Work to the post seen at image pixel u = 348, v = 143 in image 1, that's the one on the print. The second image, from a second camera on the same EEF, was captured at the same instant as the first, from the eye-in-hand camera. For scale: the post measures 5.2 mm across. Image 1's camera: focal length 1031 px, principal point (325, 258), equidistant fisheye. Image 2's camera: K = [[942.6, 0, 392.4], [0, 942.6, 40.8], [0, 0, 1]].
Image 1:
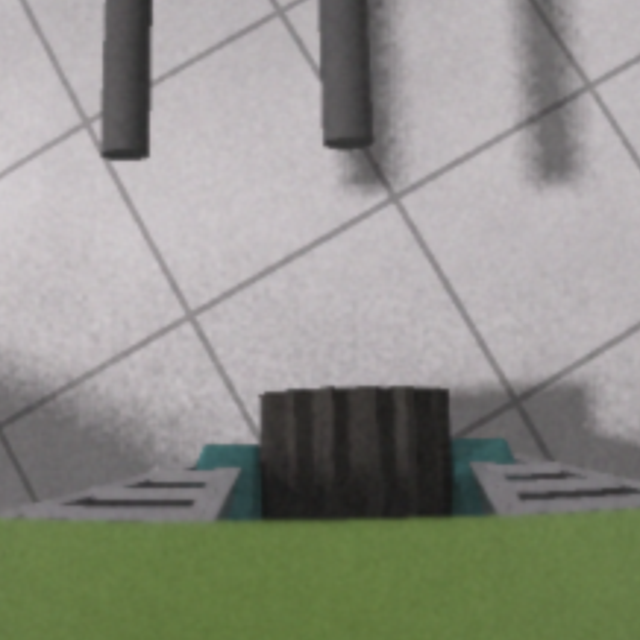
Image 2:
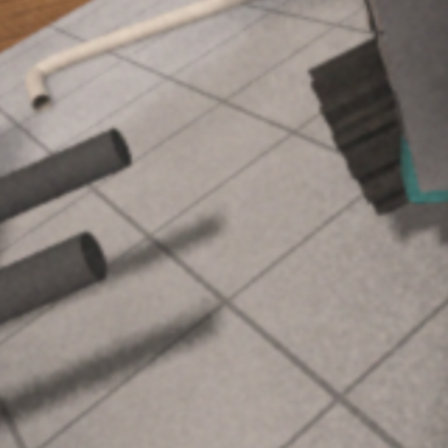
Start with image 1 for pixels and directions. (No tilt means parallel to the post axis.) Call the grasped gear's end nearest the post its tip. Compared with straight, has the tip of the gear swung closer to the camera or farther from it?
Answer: farther

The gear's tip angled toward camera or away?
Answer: away

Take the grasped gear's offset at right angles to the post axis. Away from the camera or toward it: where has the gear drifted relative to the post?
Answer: Away from it
